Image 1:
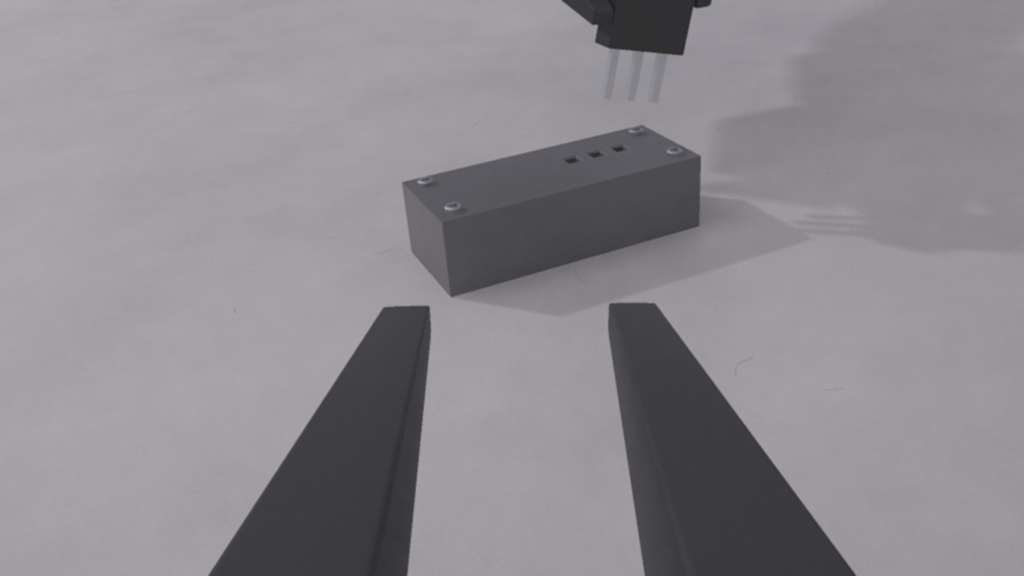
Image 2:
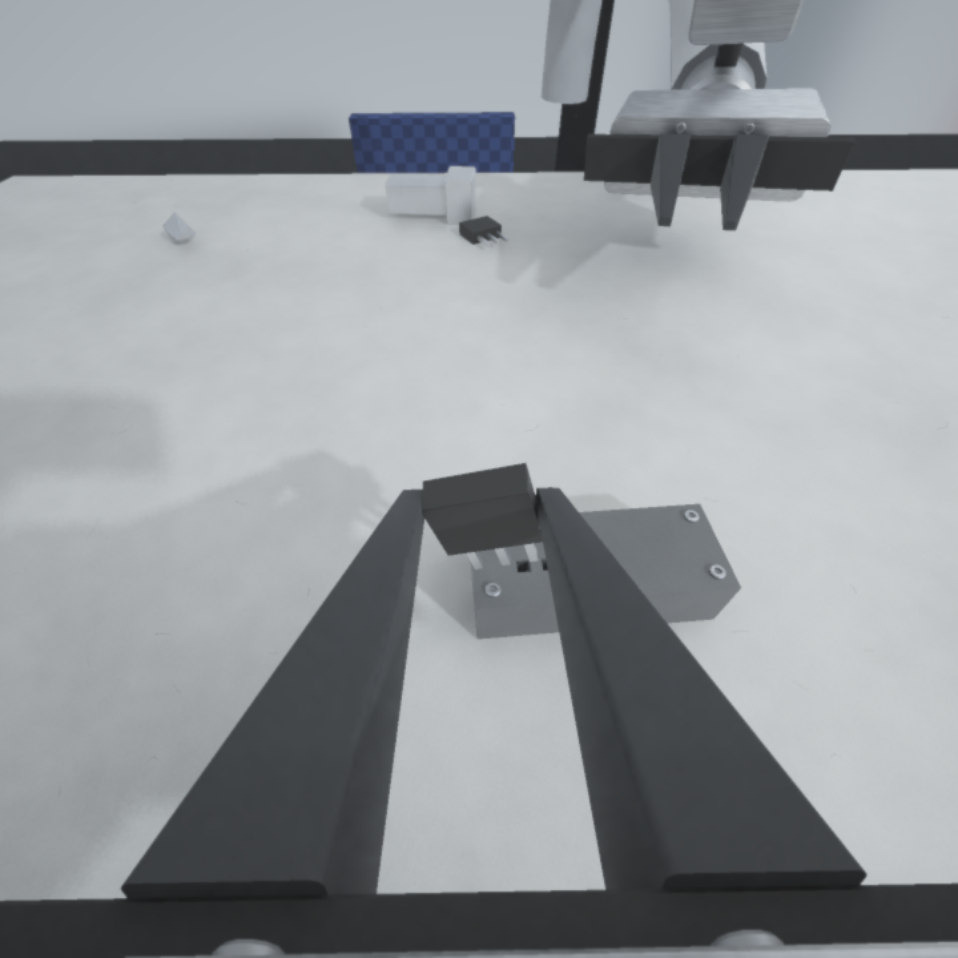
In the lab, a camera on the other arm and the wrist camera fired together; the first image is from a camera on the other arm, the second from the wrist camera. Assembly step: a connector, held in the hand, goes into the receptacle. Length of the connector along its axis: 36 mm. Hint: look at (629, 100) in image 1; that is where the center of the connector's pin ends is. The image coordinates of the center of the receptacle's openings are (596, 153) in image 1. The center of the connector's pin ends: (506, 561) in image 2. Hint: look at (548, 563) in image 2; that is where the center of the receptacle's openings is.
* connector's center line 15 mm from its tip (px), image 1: (639, 49)
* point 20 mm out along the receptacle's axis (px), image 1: (594, 88)
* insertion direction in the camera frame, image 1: [0.07, 0.87, 0.49]
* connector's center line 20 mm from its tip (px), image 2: (490, 524)
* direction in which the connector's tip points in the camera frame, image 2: [0.25, 0.60, 0.76]
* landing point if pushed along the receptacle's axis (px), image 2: (504, 581)
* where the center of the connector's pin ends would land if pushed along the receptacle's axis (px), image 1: (629, 138)
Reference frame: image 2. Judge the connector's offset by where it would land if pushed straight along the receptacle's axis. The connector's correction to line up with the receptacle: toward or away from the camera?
Away
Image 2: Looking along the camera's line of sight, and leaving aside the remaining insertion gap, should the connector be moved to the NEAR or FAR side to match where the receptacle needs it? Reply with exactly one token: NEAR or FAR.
FAR
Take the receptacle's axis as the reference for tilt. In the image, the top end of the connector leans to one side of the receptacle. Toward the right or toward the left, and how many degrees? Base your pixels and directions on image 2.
Toward the left, 13°
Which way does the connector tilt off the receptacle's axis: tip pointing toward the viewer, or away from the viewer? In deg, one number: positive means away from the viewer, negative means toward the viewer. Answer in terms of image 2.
5
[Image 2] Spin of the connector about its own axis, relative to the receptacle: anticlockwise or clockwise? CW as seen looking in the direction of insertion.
clockwise
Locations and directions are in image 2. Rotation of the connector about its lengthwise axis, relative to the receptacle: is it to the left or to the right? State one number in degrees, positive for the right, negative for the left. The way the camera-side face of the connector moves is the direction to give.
-4
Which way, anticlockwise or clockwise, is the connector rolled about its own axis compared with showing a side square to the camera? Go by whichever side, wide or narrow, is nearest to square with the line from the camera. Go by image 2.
clockwise
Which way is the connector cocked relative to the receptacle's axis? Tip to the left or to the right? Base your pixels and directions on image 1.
left
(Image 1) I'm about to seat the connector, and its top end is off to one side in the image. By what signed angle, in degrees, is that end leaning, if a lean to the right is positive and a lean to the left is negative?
12°
